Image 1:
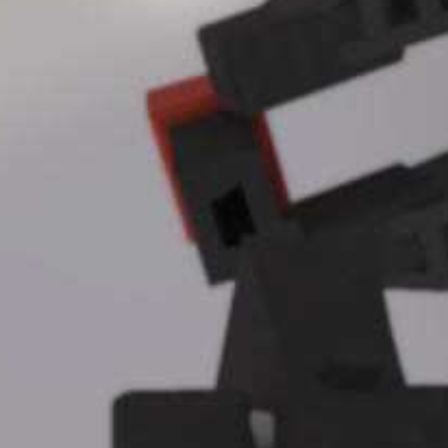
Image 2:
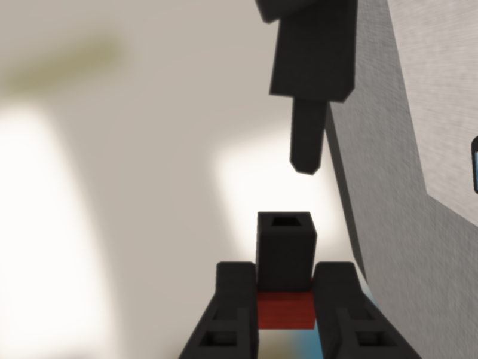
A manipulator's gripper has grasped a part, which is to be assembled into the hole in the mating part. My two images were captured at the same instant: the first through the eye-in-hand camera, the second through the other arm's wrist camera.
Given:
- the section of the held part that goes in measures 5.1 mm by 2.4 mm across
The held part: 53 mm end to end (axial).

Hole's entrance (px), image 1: (234, 221)
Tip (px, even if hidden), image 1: (271, 239)
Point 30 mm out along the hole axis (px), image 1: (275, 397)
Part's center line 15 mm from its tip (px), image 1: (297, 332)
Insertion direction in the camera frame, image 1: [-0.01, -0.29, 0.96]
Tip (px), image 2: (305, 172)
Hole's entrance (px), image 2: (286, 220)
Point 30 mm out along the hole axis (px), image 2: (300, 51)
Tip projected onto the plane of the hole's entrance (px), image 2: (299, 228)
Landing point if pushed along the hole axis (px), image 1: (256, 188)

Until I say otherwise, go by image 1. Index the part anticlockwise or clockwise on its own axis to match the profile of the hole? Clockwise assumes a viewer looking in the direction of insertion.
Anticlockwise

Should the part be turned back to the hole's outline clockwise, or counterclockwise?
counterclockwise

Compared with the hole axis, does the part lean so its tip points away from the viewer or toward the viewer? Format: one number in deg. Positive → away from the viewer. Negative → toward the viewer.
-1

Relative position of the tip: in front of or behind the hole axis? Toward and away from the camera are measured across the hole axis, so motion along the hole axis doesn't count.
In front

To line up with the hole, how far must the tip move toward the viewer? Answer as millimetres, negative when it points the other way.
-2.2

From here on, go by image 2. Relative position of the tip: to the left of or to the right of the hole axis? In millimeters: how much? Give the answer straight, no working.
Right, 2.6 mm

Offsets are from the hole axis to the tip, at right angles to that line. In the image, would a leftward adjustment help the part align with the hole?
Yes
